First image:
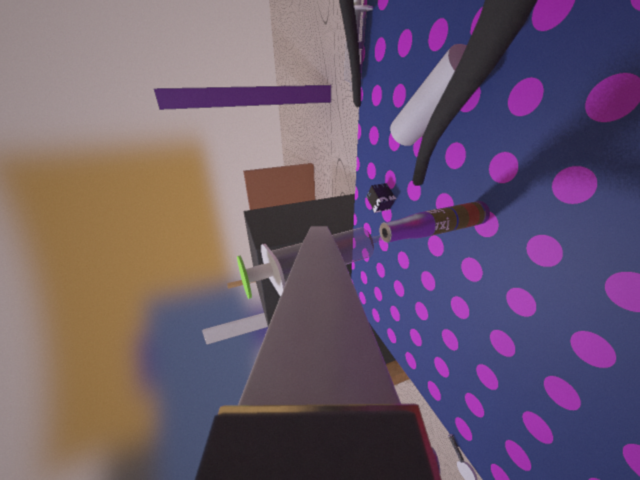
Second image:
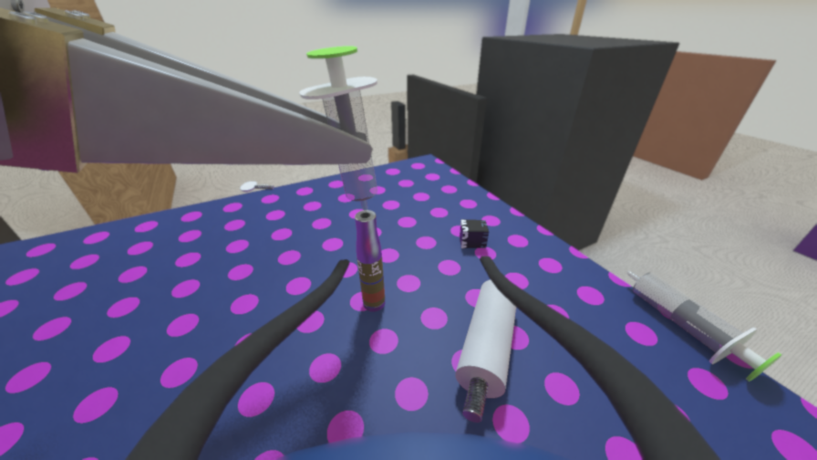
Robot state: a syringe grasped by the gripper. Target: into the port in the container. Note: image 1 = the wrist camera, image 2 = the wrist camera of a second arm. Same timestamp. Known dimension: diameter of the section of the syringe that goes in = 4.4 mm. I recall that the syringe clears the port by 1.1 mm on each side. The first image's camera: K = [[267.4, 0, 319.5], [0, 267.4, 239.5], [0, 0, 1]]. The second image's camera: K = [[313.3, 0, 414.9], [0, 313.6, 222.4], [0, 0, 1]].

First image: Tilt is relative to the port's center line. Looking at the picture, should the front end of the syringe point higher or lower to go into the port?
lower
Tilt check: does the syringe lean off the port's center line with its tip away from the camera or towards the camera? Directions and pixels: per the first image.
Away
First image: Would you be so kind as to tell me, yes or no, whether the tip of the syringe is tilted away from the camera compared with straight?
Yes
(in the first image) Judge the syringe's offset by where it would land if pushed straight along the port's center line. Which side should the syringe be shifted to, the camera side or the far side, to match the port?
The camera side, 3.6 mm.
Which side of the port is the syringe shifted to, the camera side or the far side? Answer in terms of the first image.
The far side, 3.6 mm.
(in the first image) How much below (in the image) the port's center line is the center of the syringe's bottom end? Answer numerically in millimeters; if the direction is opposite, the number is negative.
2.6
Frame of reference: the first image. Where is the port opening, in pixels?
(384, 232)
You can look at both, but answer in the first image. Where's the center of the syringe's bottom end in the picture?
(380, 238)
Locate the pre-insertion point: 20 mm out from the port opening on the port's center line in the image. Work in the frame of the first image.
(355, 238)
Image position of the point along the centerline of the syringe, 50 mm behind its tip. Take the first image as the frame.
(307, 258)
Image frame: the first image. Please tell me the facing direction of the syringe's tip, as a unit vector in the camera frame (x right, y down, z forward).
[0.90, -0.24, 0.37]
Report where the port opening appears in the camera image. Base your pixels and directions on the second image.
(365, 215)
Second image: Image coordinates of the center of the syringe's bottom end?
(365, 208)
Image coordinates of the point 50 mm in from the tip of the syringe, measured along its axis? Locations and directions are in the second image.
(348, 128)
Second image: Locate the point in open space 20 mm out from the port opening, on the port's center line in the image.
(362, 185)
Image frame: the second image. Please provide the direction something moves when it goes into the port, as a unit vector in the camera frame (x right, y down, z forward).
[0.00, 0.83, 0.56]
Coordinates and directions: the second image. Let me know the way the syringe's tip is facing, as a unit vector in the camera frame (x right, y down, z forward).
[0.08, 0.80, 0.59]
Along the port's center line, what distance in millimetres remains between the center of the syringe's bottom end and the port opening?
1.9 mm
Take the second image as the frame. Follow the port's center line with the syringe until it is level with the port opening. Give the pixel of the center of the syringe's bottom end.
(365, 211)
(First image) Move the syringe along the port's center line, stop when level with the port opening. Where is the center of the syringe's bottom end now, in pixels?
(382, 237)
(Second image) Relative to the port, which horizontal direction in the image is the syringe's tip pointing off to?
Right
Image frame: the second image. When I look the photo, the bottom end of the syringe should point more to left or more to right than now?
left
